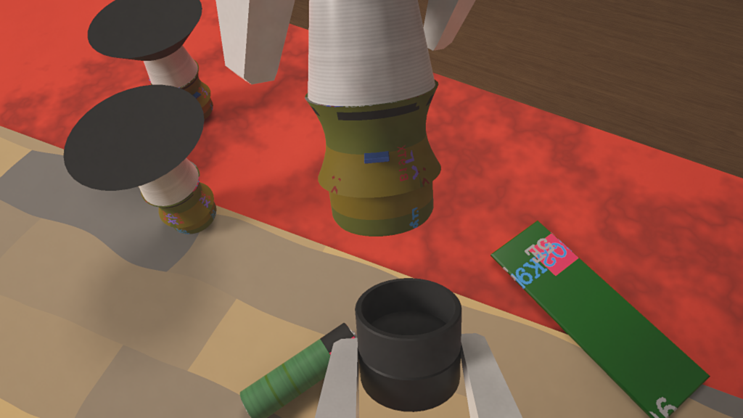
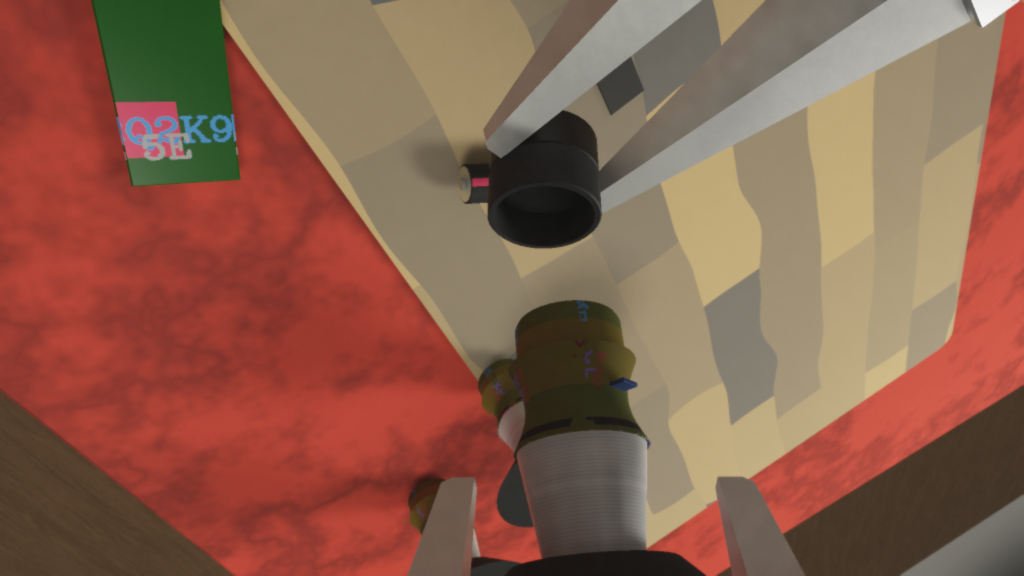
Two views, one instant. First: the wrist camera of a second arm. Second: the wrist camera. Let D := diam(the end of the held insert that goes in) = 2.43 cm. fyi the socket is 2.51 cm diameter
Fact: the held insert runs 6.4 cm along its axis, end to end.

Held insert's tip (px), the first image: (383, 212)
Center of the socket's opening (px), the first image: (407, 305)
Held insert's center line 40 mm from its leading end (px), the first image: (366, 37)
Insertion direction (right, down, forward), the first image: [0.06, 0.92, 0.40]
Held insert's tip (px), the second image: (566, 324)
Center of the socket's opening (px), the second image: (544, 218)
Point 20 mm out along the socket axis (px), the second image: (545, 287)
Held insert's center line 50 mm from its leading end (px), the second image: (593, 556)
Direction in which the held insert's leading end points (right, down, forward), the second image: [-0.06, -0.86, 0.50]
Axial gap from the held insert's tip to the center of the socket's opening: 28.3 mm
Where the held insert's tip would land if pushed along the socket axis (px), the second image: (563, 224)
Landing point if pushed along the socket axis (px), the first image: (387, 310)

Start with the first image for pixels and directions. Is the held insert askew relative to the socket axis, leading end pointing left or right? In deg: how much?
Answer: Right, 2.3°

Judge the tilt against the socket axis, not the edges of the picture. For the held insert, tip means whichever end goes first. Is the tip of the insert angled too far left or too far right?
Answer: Too far right

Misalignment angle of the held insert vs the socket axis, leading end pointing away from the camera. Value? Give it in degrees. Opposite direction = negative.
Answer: 3.6

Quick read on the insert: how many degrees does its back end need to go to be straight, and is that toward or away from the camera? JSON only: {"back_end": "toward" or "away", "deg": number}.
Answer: {"back_end": "away", "deg": 3.6}

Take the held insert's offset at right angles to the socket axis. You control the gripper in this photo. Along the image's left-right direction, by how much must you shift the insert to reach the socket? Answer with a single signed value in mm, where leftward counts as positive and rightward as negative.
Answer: -5.3 mm

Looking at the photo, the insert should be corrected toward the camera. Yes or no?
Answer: No

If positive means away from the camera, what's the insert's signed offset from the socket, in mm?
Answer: -1.9 mm

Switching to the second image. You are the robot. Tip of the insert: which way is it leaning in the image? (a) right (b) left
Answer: b

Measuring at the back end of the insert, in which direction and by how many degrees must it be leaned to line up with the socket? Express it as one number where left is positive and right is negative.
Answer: +4.3°

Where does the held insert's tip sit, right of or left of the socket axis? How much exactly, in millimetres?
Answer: Right, 4.8 mm

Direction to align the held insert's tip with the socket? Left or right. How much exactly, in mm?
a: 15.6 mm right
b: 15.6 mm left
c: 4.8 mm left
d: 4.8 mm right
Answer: c
